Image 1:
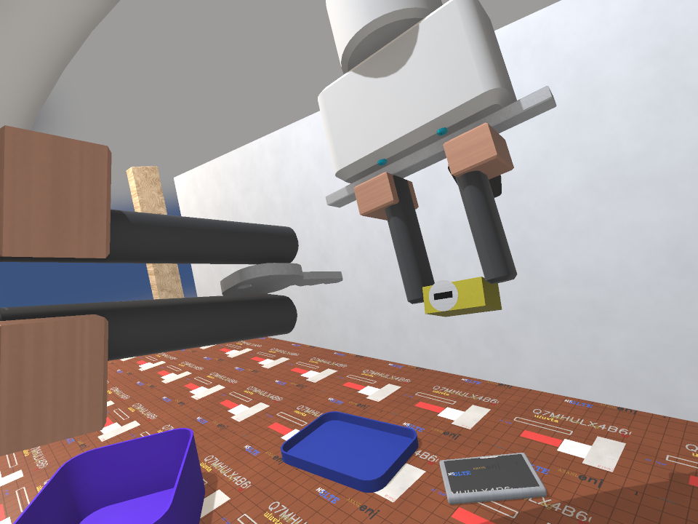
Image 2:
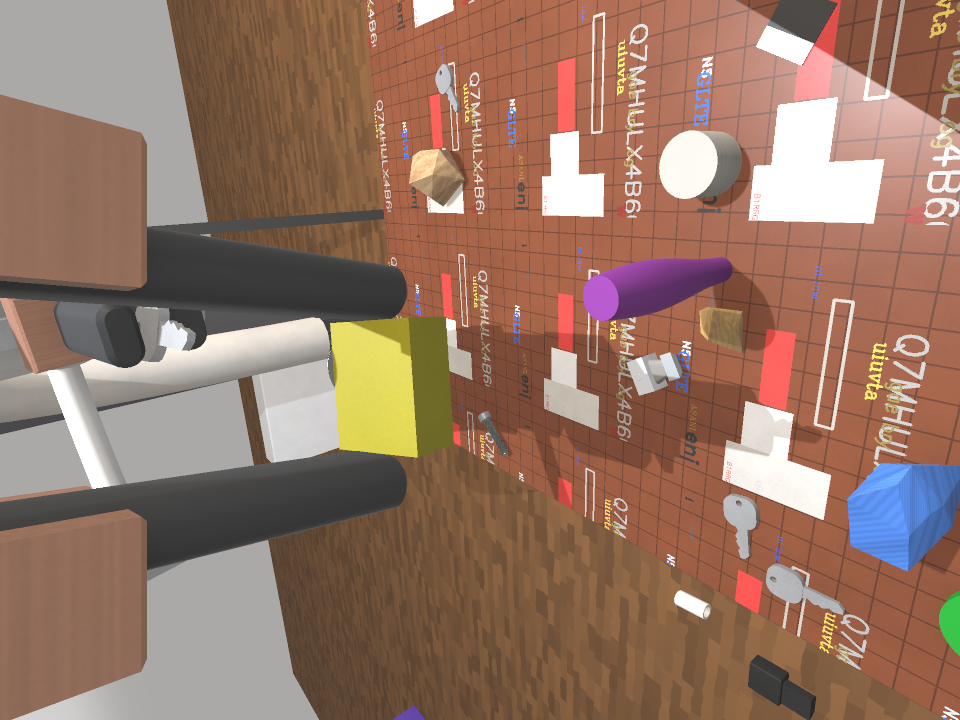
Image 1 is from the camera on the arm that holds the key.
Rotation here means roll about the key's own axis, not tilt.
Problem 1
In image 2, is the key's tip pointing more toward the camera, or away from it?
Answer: toward

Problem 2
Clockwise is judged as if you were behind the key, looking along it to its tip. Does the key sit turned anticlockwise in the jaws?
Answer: yes

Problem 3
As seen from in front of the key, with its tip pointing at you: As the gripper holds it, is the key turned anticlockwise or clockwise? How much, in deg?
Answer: clockwise, 20.1°

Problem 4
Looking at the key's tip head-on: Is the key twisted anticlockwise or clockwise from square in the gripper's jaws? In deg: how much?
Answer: clockwise, 20.1°
